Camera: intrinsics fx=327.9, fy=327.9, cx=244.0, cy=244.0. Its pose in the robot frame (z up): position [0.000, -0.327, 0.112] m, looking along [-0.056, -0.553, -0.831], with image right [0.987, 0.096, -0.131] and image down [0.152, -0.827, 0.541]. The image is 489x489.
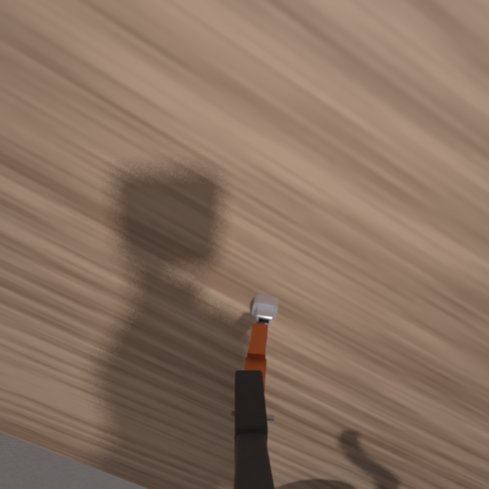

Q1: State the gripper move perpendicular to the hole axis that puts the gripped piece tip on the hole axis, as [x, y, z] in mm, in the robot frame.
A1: [1.2, 0.1, 0.0]
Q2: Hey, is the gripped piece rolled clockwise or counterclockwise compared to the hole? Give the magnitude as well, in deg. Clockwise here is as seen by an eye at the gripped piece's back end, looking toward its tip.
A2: Hard to tell from this view: probably between 14° clockwise and 24° counterclockwise. A closer look or another angle would help.
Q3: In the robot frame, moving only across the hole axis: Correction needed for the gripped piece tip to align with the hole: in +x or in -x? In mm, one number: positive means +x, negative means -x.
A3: 1.2
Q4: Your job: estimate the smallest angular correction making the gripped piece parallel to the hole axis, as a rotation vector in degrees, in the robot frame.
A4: [12, 0, 0]
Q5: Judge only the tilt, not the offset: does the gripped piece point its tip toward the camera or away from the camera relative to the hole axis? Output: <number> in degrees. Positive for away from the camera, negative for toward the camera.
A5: 12
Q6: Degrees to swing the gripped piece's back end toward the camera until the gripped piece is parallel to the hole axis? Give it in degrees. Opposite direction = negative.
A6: -12
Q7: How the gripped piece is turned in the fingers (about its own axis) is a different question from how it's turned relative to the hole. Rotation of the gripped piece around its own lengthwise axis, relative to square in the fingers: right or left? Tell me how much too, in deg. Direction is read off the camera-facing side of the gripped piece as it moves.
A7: Hard to tell from this view: somewhere between 28° left and 9° right. A closer look or another angle would help.
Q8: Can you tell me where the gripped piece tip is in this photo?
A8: (260, 323)
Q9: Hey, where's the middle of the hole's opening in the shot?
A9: (263, 320)
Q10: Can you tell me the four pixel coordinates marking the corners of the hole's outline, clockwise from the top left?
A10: (259, 318), (268, 319), (268, 323), (258, 321)
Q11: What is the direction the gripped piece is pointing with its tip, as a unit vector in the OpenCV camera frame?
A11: [0.11, -0.36, 0.93]
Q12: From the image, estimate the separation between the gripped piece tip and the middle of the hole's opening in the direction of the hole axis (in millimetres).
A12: 1.8 mm
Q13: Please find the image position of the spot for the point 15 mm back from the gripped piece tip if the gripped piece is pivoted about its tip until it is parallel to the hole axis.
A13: (257, 352)
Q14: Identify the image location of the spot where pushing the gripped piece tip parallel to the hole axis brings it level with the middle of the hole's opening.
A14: (260, 320)
